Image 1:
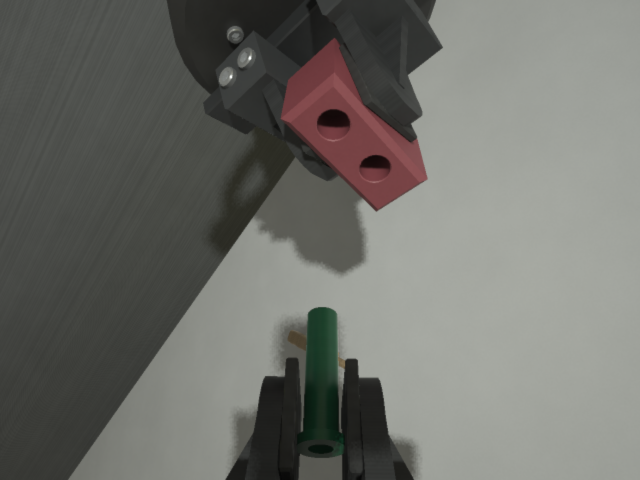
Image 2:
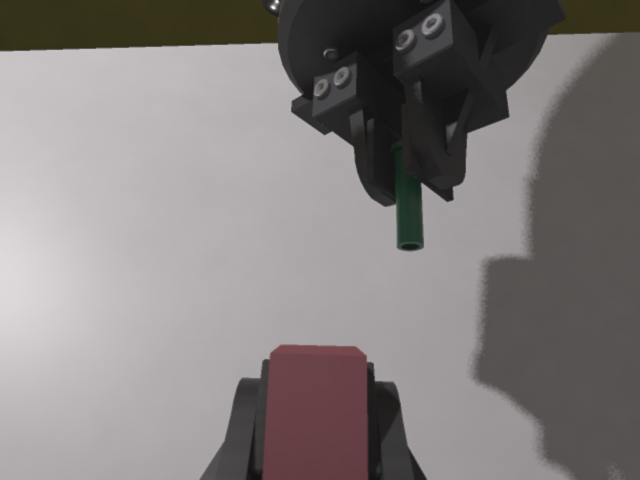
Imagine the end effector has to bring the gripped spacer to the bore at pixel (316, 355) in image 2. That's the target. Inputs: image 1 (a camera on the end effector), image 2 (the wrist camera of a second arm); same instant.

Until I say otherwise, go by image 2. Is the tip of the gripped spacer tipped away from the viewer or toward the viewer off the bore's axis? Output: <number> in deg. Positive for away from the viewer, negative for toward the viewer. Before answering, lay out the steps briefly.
Tip at (410, 246)
20 mm back along its center line: (408, 180)
If it were straight, that would be at (407, 178)
The difference has a component of 1.6 px away from the viewer
At about 1.63 px/mm, that's 1.6 / 1.63 = 1.0 mm
Its rear end leans asin(1.0 / 20) = 3° that way, so its tip points toward the viewer
So: -3

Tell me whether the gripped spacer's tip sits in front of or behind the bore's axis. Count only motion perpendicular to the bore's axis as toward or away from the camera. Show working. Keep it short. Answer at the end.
Image 2: tip at (410, 246), bore at (316, 355)
Image 1: tip at (322, 315), bore at (375, 169)
Let g be the gap along the axis, d the offset away from image 2's camera, and s the offset to the right in image 2
s ≈ 23.2 mm
In image 2 it looks 28.6 mm out along the axis: 1.0 g - 0.07 d + 0.01 s = 28.6
In image 1 it looks 32.8 mm out along the axis: 0.56 g + 0.75 d + 0.36 s = 32.8
Solving: g = 29.1 mm, d = 10.8 mm
So: Behind

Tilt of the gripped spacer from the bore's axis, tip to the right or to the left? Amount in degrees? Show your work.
Tip at (410, 246)
20 mm back along its center line: (408, 180)
If it were straight, that would be at (407, 178)
The difference has a component of 1.3 px to the right
At about 3.6 px/mm, that's 1.3 / 3.6 = 0.4 mm
Its rear end leans asin(0.4 / 20) = 1° that way, so its tip points to the left
So: 1 deg left

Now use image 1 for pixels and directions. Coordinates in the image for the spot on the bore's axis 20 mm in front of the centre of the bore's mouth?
(380, 219)

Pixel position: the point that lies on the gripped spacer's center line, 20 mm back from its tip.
(321, 395)

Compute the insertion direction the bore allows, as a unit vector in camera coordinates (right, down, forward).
[0.03, -0.68, 0.74]

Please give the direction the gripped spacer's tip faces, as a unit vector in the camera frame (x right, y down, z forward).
[0.01, -0.71, 0.70]

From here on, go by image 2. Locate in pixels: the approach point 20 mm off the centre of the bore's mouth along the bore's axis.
(318, 270)

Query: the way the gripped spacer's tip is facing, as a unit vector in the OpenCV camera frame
[-0.05, 0.93, -0.37]

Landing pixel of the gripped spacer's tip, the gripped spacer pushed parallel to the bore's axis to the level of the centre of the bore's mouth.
(415, 360)

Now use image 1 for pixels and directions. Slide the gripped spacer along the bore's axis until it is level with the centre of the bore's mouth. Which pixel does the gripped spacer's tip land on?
(324, 234)
